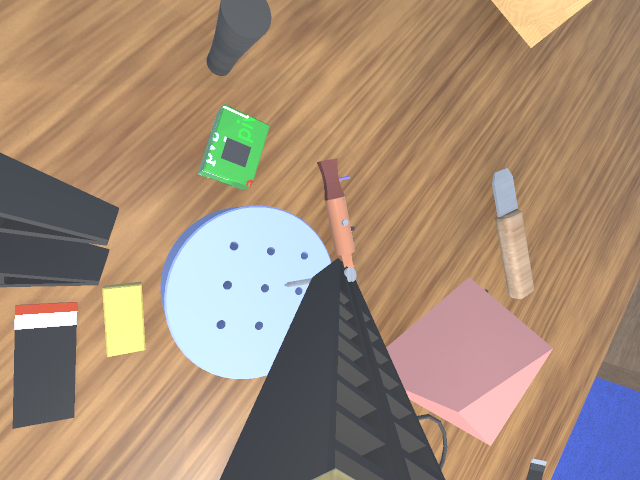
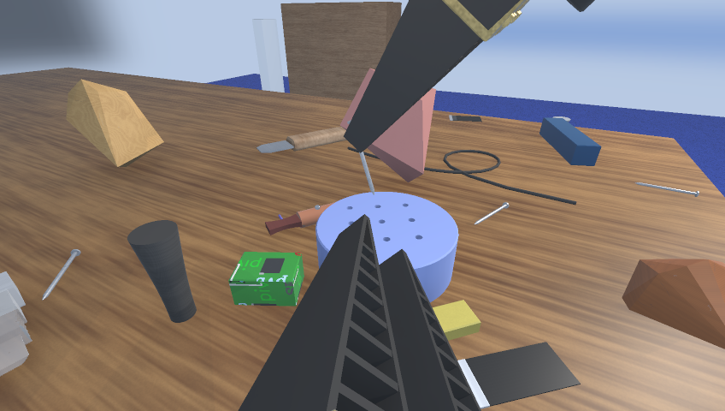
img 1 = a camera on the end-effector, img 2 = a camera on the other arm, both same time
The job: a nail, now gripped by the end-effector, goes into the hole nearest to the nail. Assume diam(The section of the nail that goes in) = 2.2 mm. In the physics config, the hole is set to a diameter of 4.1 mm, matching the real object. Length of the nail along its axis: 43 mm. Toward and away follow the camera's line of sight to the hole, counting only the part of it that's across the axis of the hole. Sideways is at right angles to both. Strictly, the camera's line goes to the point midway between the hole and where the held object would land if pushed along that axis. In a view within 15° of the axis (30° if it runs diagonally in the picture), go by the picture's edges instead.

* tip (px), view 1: (284, 285)
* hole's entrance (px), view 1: (265, 288)
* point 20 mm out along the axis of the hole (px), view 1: (280, 297)
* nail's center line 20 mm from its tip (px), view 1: (311, 281)
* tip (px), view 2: (373, 195)
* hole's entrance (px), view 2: (381, 221)
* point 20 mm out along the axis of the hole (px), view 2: (382, 191)
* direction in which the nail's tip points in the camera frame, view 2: [0.28, 0.88, 0.38]
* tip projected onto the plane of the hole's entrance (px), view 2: (373, 219)
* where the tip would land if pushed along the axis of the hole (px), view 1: (271, 279)
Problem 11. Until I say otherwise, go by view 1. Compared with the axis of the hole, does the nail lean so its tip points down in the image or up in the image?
down
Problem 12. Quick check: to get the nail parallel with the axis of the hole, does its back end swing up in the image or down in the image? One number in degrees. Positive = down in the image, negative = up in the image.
17
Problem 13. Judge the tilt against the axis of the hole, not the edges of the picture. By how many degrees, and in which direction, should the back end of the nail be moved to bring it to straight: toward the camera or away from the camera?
2°, toward the camera
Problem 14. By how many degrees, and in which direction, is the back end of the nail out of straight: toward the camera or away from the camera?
2°, away from the camera
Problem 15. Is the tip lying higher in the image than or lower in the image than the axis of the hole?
higher
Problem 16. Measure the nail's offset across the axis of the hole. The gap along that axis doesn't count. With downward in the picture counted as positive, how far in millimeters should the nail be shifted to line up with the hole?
+5.1 mm
